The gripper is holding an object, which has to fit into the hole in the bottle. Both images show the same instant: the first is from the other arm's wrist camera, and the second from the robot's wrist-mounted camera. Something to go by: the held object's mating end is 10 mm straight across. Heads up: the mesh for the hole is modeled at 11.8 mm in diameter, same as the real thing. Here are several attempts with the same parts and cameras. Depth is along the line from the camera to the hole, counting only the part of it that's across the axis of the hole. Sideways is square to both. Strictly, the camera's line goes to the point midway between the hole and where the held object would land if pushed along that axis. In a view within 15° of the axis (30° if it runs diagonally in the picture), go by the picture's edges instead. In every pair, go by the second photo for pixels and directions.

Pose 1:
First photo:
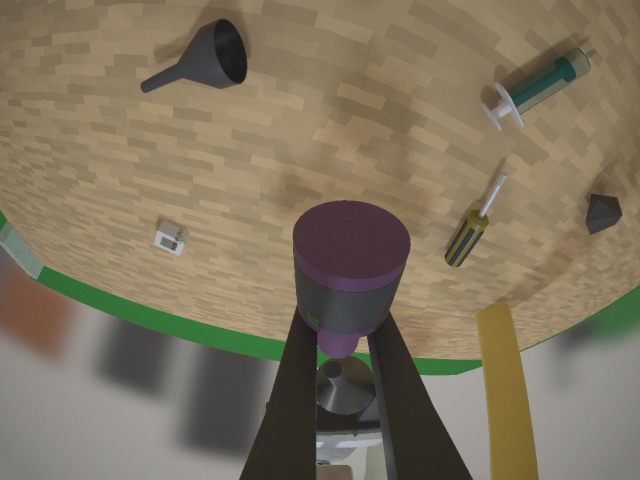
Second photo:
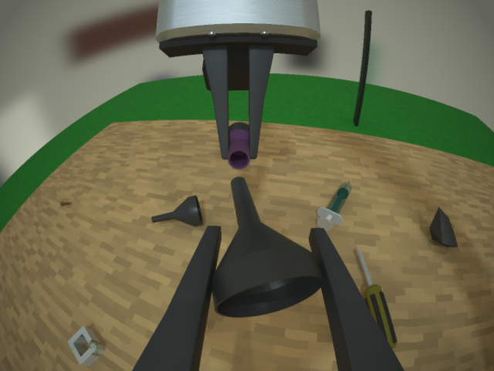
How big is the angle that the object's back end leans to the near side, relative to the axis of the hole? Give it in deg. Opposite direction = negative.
-10

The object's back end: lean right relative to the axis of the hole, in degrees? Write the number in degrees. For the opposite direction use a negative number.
11

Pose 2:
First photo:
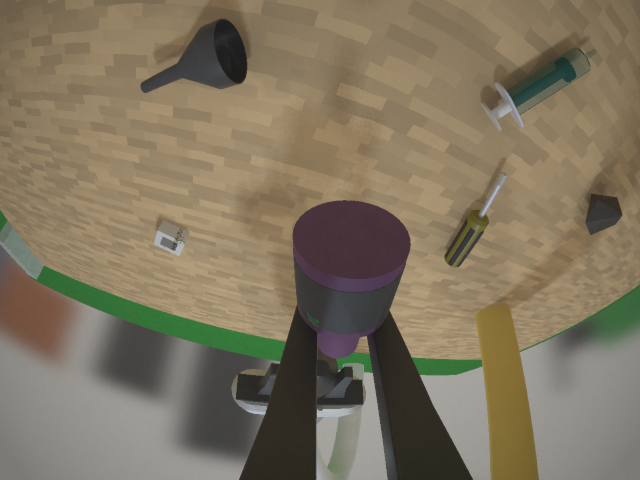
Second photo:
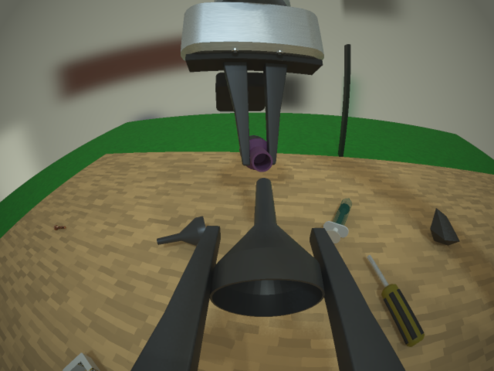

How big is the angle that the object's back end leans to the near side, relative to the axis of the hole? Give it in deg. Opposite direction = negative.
-14

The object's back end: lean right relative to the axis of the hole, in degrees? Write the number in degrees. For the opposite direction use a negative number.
-16

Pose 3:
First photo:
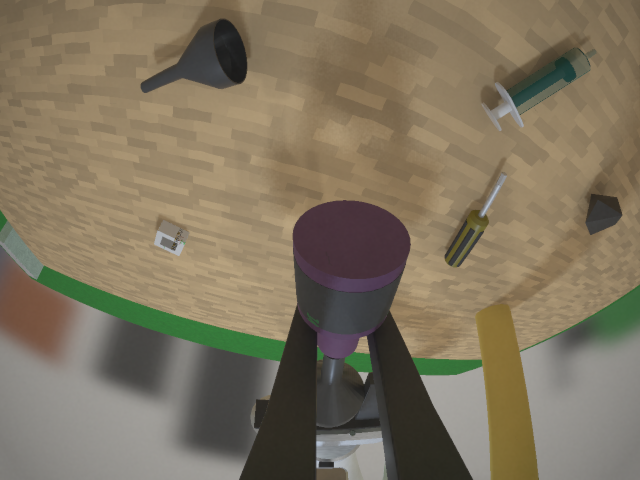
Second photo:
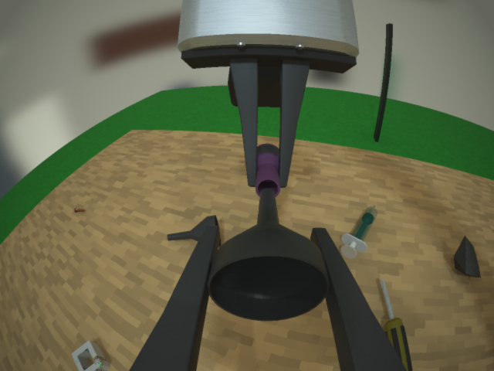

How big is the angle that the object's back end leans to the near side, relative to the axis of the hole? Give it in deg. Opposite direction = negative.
0

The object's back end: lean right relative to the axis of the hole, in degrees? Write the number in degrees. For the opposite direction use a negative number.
0

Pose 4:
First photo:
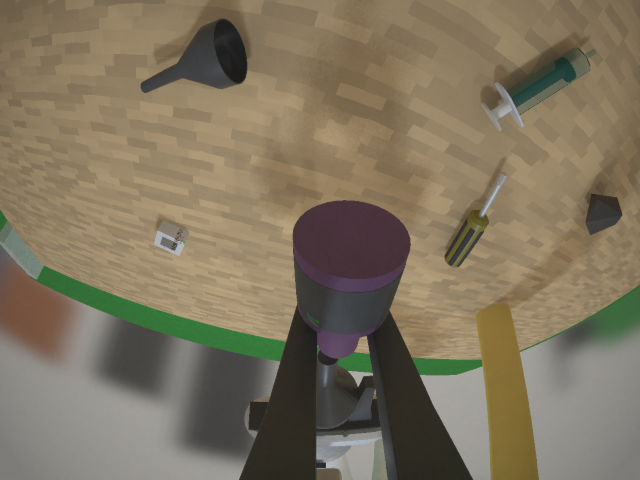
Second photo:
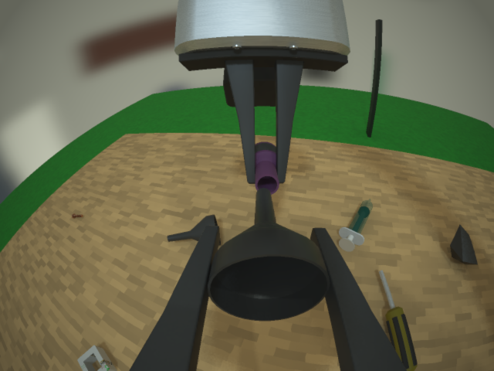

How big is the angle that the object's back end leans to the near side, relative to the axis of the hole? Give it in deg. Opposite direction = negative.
0

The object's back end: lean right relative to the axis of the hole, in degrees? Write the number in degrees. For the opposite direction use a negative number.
0

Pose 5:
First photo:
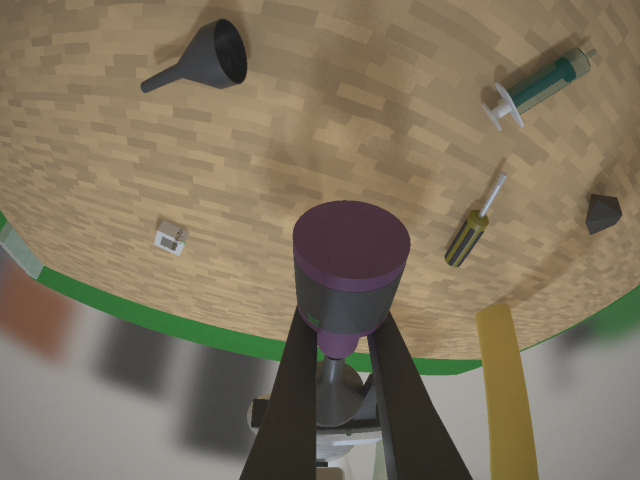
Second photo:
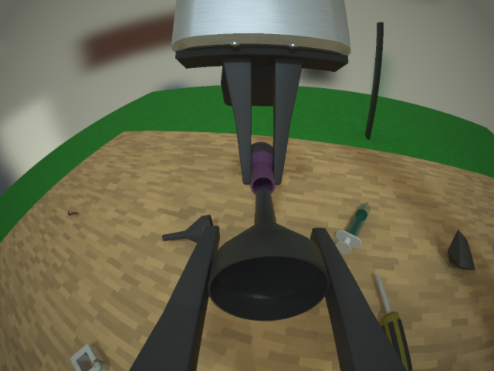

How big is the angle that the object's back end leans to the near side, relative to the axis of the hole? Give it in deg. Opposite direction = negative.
0

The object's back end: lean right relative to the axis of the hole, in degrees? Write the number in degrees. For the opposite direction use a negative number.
0
